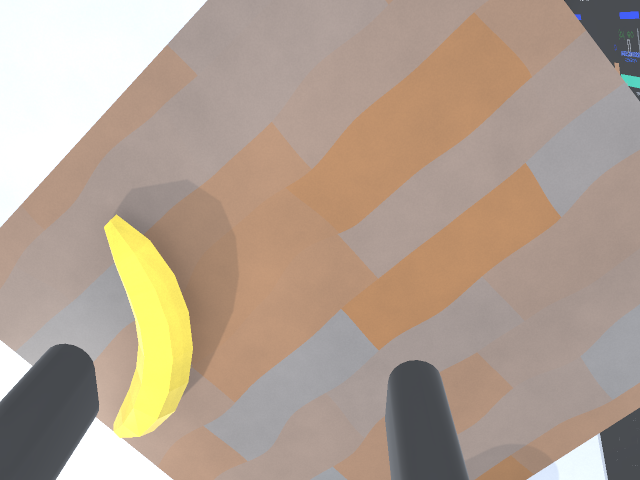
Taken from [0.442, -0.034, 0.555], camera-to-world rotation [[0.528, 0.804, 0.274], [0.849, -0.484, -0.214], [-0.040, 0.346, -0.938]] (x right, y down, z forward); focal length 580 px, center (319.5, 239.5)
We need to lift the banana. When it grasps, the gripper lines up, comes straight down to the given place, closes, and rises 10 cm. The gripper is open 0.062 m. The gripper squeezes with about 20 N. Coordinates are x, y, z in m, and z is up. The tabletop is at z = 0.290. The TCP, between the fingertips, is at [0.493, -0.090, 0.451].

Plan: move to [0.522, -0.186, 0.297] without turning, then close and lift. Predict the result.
It's held firmly, and lifts cleanly.

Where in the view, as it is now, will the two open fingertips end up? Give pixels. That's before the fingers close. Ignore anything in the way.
[110, 333] and [230, 338]
